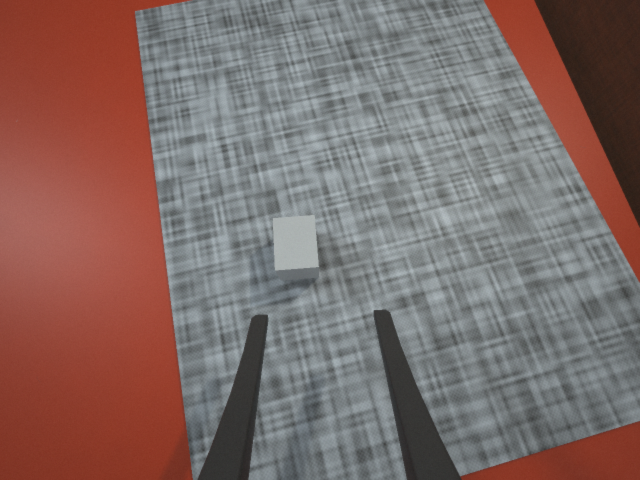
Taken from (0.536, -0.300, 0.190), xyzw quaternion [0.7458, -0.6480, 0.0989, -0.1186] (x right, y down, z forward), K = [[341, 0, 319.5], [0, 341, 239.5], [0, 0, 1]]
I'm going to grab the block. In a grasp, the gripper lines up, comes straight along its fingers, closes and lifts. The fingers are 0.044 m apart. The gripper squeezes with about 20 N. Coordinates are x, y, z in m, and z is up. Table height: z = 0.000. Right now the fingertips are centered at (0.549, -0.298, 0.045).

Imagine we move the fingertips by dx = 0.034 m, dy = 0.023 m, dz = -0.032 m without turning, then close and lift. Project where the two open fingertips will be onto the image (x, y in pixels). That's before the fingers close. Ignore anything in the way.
(247, 252) and (328, 249)

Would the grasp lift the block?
Yes.

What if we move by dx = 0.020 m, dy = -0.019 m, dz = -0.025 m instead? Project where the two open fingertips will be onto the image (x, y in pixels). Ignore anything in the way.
(320, 285) and (407, 282)

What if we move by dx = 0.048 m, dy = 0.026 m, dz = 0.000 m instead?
(233, 204) and (327, 200)
